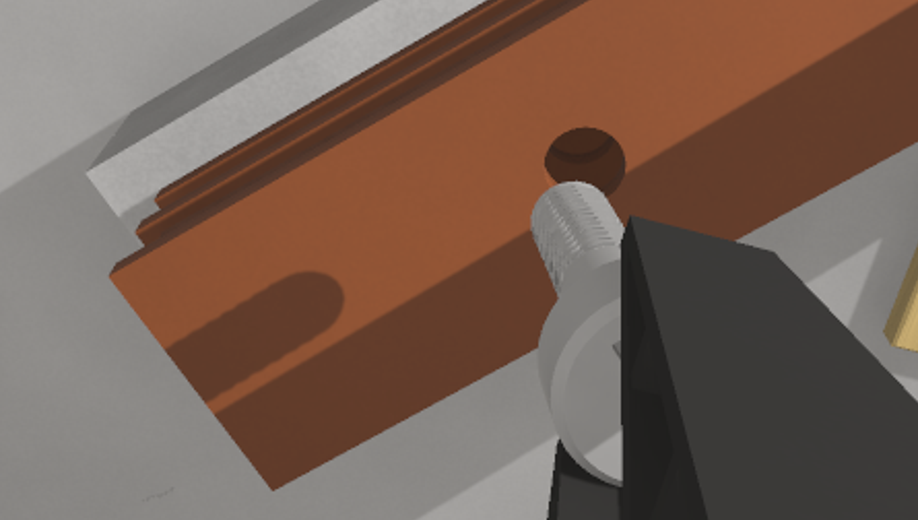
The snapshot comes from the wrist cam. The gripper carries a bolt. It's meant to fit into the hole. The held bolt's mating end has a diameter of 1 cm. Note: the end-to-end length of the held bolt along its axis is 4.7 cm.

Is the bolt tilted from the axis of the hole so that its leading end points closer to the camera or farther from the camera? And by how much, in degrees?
farther, 3.8 deg
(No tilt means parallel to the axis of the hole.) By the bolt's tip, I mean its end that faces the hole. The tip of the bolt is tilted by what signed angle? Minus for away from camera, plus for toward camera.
-3.8°
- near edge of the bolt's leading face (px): (564, 181)
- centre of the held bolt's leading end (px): (570, 219)
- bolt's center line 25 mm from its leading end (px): (612, 300)
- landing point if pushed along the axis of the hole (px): (562, 149)
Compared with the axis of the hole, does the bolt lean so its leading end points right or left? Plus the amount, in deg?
left, 7.4 deg
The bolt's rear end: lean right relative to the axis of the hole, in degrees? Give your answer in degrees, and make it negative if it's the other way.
+7.4
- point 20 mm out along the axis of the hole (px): (594, 227)
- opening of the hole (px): (584, 165)
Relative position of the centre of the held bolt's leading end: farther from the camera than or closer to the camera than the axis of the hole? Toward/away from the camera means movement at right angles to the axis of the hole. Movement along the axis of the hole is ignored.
closer
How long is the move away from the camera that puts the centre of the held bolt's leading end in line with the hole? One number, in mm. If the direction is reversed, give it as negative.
+2.8
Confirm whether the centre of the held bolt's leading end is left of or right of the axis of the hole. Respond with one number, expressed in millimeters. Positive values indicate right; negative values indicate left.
-2.7
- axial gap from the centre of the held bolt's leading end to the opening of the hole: 23.2 mm
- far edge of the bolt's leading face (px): (576, 257)
